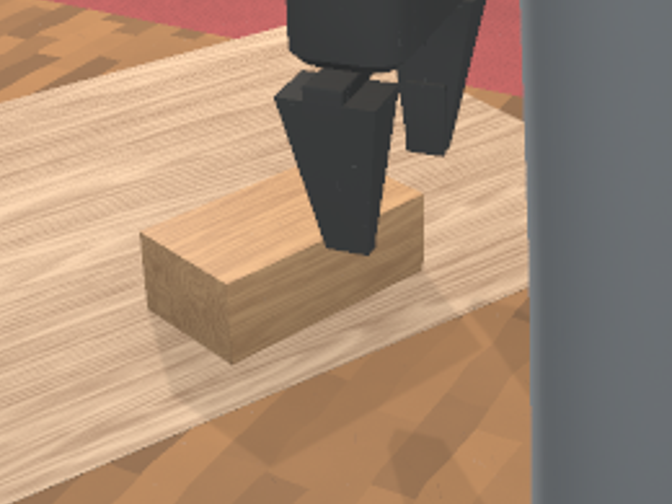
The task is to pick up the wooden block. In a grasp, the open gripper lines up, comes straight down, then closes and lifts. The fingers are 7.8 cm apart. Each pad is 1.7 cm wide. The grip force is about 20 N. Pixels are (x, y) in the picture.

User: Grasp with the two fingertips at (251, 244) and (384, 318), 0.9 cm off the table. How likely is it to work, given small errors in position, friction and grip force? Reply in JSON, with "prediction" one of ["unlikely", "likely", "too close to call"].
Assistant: {"prediction": "too close to call"}
